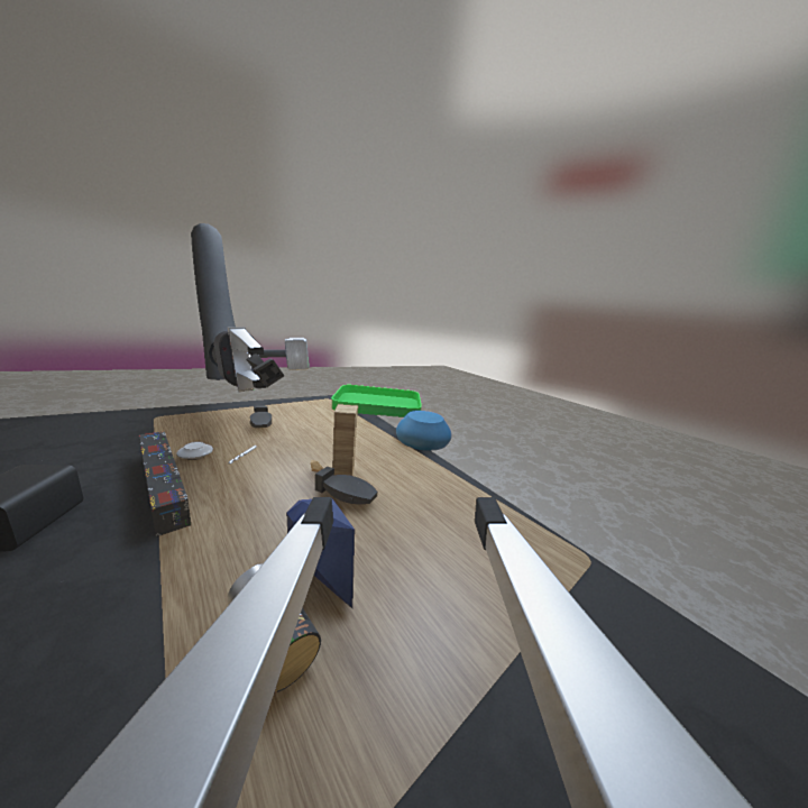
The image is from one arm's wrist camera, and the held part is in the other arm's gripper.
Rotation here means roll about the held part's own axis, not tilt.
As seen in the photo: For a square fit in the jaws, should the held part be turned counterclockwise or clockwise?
clockwise
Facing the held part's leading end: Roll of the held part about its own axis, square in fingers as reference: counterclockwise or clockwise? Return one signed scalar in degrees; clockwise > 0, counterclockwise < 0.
-27
